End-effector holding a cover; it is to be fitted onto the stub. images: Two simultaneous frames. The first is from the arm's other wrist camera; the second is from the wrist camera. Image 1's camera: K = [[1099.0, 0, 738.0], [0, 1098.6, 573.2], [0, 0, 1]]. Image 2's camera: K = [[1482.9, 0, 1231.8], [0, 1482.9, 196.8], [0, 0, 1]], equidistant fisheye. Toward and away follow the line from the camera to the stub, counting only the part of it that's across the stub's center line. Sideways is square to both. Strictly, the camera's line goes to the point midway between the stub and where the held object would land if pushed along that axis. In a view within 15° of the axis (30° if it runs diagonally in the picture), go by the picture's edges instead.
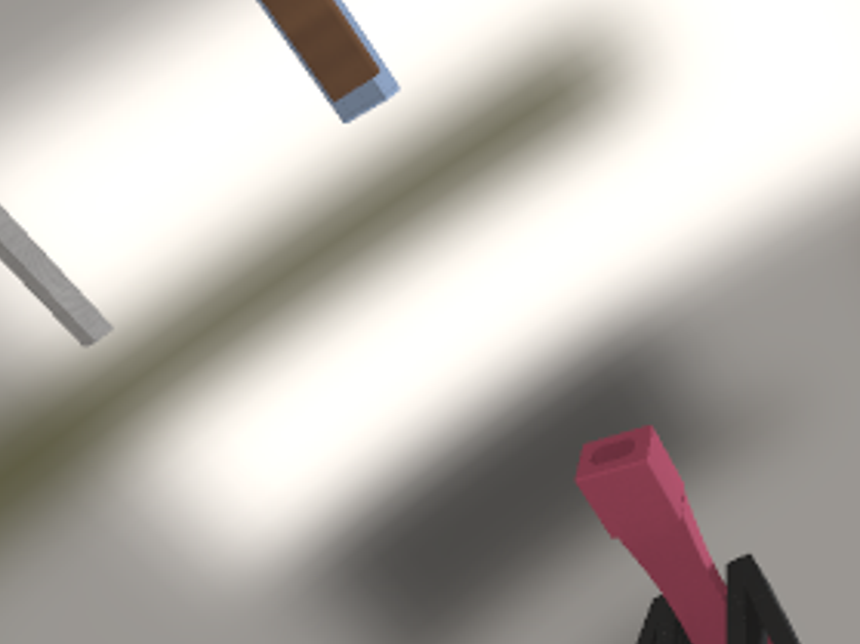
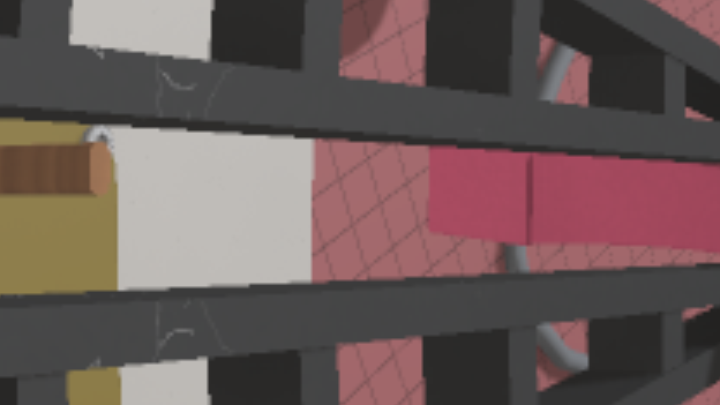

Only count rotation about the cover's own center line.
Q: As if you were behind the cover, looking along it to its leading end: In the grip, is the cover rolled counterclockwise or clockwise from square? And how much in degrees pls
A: 10.5 degrees counterclockwise

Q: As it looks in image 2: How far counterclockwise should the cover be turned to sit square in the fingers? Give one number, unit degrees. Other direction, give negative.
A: -10.5

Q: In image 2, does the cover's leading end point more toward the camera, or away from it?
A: Away
